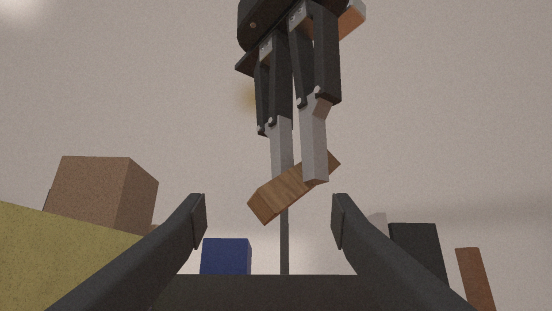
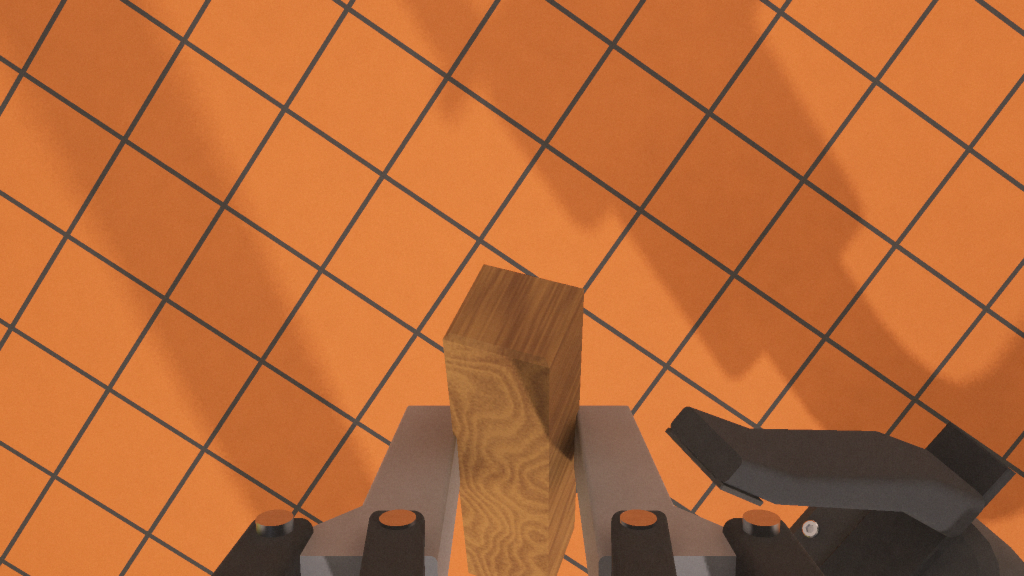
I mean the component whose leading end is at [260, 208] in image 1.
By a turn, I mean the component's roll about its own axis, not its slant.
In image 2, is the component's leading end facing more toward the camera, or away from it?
Away
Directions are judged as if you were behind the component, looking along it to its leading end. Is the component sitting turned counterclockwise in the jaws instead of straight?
No
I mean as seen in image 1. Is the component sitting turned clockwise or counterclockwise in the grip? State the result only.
Counterclockwise
